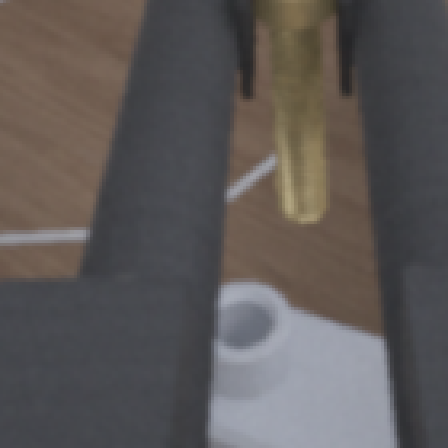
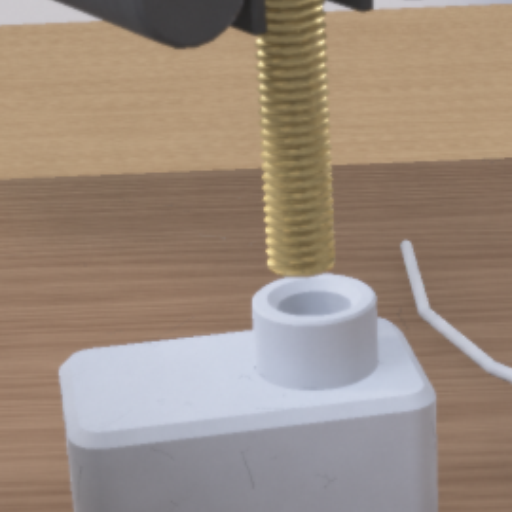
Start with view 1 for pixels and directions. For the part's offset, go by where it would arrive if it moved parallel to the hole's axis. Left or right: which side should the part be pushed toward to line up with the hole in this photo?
left

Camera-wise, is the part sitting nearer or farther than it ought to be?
farther

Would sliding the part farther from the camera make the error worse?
Yes

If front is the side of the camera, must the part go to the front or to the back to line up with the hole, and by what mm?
To the front, 12.2 mm.
